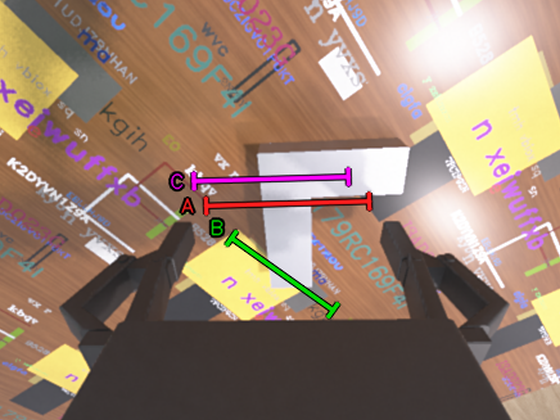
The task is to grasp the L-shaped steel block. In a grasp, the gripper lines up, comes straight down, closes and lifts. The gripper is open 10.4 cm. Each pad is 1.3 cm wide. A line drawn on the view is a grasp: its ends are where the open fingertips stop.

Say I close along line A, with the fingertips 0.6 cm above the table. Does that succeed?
Yes
